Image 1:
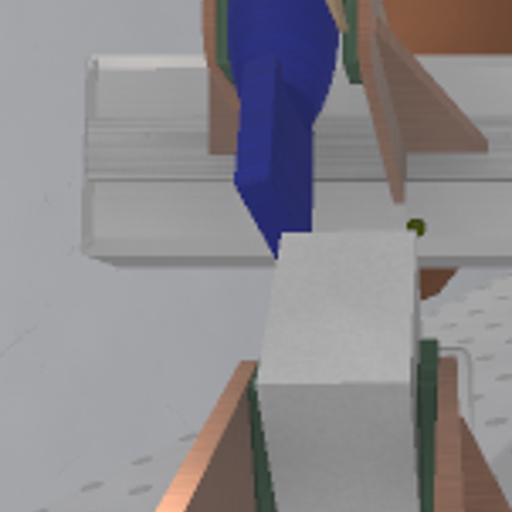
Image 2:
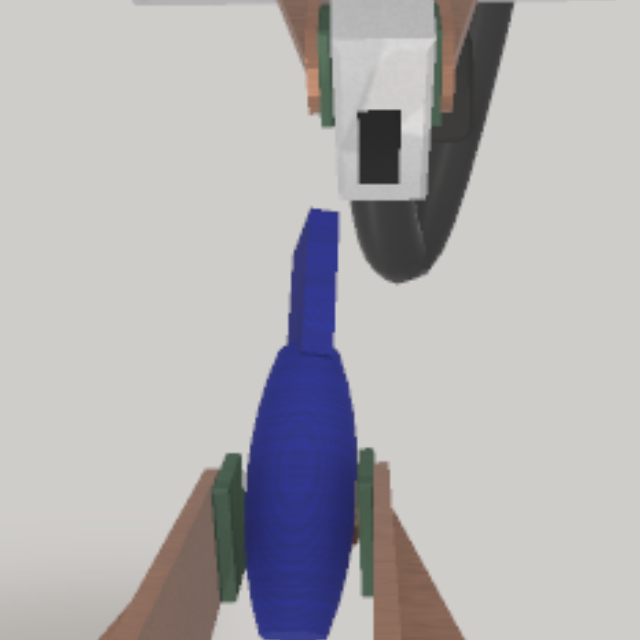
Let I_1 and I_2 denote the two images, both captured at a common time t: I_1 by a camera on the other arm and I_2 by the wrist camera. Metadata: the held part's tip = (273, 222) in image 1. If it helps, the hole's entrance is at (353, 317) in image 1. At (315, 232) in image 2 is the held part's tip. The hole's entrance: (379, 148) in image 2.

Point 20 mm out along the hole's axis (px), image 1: (362, 224)
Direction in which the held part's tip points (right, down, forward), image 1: [0.04, 0.73, -0.68]
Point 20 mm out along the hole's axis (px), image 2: (382, 240)
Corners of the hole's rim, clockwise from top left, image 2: (357, 110), (401, 109), (399, 183), (359, 184)
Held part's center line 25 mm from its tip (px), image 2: (308, 366)
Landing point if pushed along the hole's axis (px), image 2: (315, 170)
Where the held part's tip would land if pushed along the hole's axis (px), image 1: (262, 288)
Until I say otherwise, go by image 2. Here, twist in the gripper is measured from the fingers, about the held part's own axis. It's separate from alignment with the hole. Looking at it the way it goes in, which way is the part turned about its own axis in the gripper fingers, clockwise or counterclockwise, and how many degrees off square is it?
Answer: 15.2° clockwise
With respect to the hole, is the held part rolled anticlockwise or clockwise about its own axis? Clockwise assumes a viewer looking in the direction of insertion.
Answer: Clockwise
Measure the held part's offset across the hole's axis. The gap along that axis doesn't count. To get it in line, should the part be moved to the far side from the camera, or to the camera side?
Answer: To the camera side, 5 mm.
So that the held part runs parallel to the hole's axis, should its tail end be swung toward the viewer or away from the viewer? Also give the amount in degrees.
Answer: 8.5° toward
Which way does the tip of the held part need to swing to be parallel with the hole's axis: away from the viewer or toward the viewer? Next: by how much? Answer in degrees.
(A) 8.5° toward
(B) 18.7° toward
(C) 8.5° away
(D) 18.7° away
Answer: C
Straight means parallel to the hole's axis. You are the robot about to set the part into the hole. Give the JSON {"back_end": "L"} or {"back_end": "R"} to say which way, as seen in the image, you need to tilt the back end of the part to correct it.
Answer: {"back_end": "R"}
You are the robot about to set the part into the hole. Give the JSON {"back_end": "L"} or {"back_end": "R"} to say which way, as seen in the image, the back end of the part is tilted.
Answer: {"back_end": "L"}
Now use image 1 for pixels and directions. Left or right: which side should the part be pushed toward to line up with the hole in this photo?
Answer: right
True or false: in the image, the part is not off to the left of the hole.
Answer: False
